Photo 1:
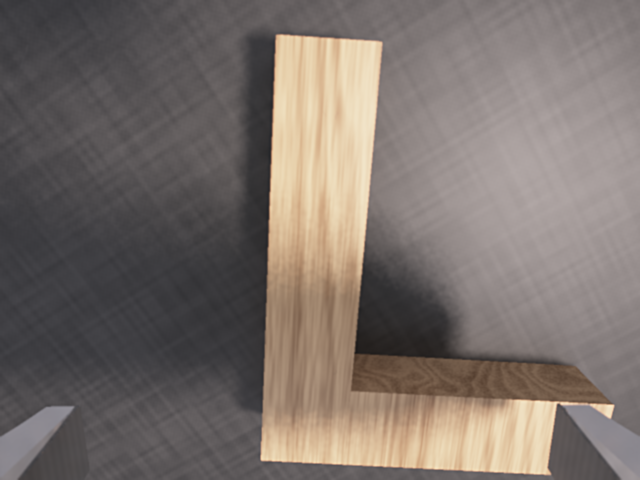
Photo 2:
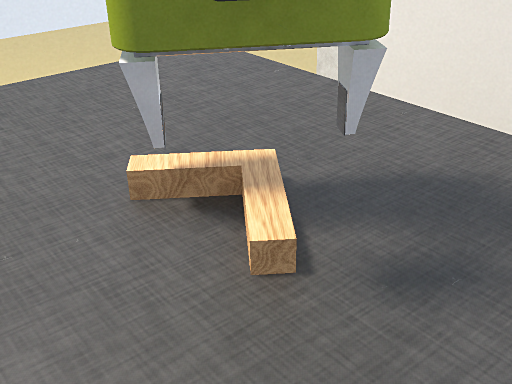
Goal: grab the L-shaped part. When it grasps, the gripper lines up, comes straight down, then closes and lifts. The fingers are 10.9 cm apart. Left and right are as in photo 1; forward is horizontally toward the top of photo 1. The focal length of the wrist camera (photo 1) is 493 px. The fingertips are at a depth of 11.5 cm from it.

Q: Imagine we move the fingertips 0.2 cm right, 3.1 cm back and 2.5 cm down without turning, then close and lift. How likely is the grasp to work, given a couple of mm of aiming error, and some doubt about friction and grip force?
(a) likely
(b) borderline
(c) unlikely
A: c
